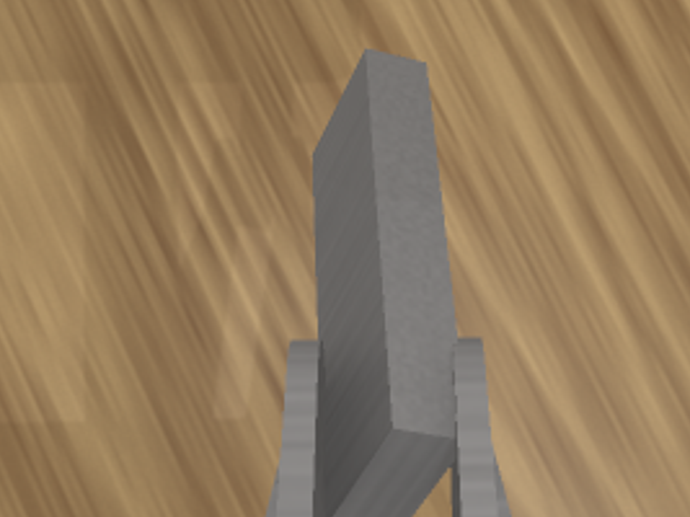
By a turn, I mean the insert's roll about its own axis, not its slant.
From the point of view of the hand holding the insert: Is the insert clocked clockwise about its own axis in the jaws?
Yes
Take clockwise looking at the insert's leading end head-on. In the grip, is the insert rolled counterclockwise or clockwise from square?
Counterclockwise
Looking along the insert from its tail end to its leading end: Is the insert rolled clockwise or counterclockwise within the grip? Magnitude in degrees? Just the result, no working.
Clockwise, 22°
